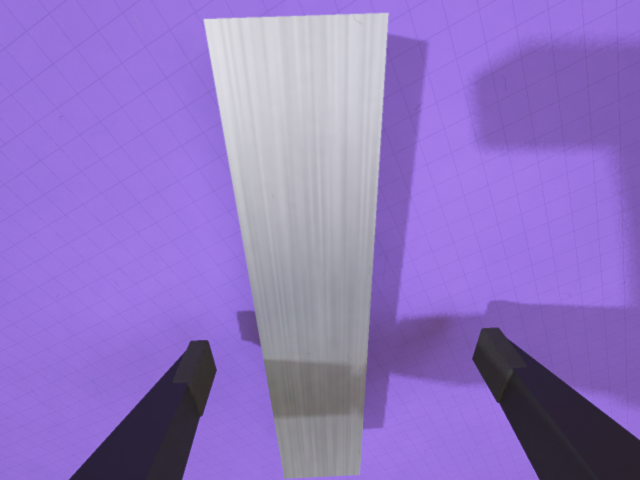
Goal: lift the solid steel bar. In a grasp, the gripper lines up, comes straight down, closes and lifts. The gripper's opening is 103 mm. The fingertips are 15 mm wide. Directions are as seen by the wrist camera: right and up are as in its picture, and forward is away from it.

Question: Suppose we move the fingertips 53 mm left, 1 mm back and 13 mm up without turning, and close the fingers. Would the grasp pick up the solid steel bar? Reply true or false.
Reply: false

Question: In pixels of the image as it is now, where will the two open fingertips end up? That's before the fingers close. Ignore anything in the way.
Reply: (74, 322) and (341, 310)

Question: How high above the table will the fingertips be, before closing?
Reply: 12 mm
